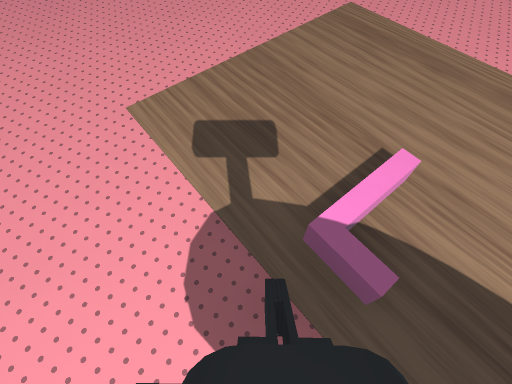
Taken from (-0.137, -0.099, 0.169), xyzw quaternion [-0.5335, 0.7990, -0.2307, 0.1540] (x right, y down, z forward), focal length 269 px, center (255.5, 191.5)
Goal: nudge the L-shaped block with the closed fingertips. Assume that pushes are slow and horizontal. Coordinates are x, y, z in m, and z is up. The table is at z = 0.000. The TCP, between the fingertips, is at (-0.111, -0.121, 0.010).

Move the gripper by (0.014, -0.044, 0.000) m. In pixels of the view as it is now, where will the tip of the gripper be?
(328, 243)

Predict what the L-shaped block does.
It slides along with almost no turn.

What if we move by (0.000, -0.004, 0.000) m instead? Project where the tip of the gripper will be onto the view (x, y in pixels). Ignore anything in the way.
(281, 291)

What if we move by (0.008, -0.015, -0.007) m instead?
(291, 274)
